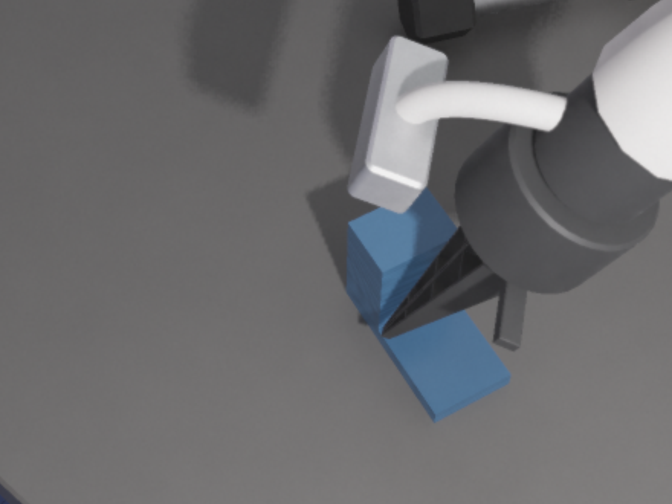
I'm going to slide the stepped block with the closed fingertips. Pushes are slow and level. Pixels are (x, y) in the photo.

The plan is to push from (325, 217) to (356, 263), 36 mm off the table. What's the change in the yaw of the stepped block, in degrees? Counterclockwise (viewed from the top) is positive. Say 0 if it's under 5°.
19
